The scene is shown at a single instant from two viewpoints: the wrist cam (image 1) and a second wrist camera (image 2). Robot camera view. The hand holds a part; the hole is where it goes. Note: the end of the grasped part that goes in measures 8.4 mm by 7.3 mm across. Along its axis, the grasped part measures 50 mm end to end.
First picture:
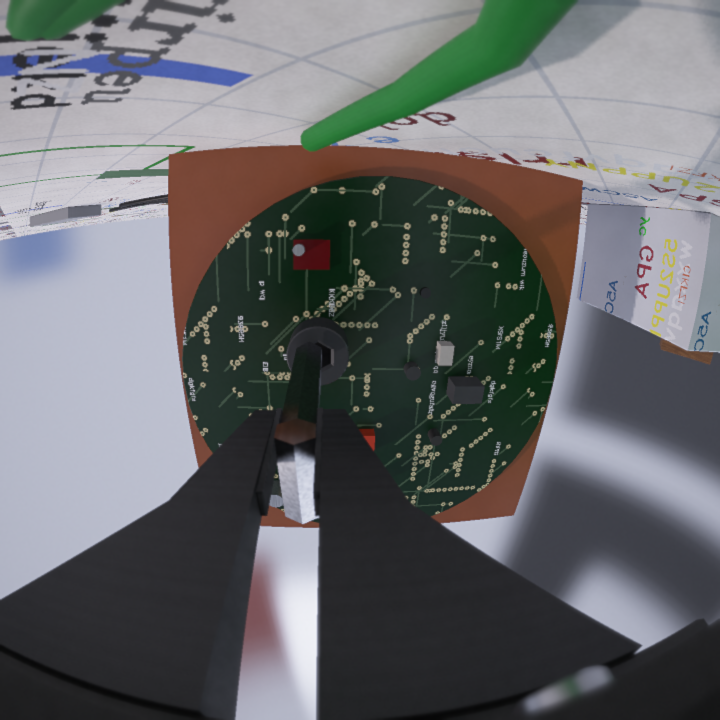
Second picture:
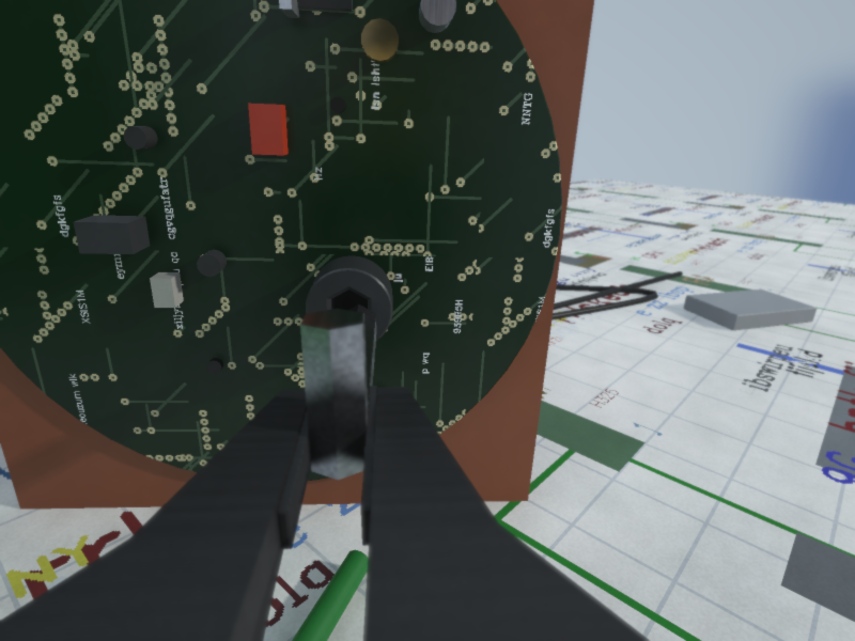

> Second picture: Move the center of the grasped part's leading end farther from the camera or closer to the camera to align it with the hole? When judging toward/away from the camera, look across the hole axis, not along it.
closer
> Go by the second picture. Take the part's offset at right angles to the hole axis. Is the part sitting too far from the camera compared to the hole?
Yes
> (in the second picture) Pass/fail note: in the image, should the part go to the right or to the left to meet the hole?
To the left
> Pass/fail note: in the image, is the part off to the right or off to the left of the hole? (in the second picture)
Off to the right
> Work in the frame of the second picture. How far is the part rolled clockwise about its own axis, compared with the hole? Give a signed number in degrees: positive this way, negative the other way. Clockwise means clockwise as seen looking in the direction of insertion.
-2
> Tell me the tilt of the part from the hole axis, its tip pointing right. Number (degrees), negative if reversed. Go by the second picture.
1
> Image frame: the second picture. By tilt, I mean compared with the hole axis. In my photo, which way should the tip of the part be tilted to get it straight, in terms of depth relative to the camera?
Toward the camera
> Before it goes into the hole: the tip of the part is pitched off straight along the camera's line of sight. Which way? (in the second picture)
Away from the lens
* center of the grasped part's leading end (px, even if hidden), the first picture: (309, 353)
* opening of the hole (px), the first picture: (317, 357)
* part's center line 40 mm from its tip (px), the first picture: (299, 432)
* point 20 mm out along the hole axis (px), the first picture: (314, 385)
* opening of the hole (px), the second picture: (349, 310)
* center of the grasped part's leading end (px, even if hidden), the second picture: (359, 322)
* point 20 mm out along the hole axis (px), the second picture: (341, 348)
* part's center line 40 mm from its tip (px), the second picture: (343, 412)
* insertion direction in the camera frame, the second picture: [-0.07, -0.36, 0.93]
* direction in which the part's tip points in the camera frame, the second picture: [-0.07, -0.32, 0.95]
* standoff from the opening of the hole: 2.2 mm
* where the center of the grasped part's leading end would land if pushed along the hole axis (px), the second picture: (360, 318)
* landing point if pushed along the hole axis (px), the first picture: (309, 351)
